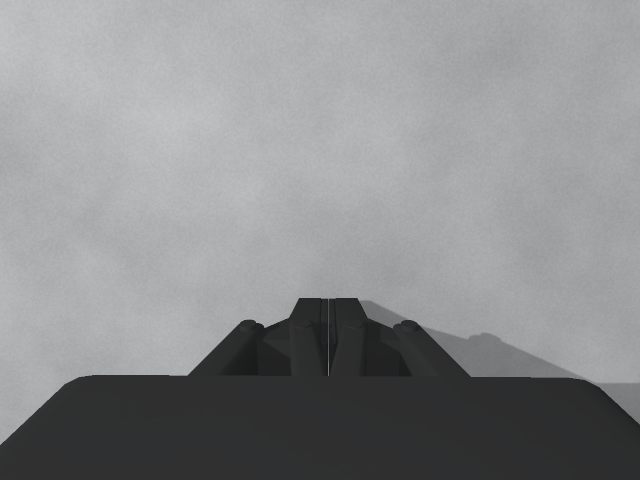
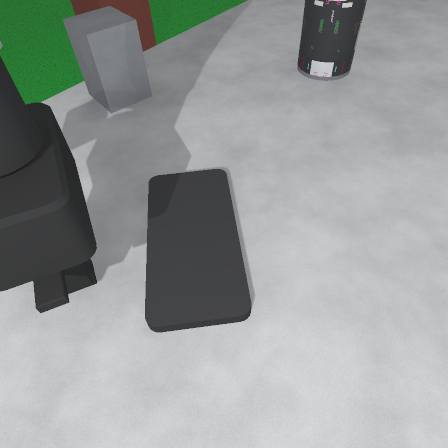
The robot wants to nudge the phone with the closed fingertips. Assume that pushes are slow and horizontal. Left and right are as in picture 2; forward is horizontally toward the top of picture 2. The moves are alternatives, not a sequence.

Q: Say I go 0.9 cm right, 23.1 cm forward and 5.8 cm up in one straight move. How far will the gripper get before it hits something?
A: About 21.7 cm

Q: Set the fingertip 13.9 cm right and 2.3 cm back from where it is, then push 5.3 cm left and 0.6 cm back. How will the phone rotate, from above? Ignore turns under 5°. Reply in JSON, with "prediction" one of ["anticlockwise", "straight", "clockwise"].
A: {"prediction": "clockwise"}

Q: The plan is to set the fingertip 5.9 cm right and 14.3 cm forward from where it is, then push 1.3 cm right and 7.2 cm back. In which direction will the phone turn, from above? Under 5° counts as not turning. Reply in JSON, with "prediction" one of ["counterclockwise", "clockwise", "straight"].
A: {"prediction": "straight"}

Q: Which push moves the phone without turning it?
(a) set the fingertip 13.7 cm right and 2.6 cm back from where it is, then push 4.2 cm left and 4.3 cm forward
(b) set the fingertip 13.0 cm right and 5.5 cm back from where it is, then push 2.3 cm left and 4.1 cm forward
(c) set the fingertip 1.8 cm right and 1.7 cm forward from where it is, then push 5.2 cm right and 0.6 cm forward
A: (b)

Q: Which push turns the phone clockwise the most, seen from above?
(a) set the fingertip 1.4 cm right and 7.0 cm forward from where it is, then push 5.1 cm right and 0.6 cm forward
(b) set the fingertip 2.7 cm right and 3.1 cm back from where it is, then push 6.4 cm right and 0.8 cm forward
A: (a)
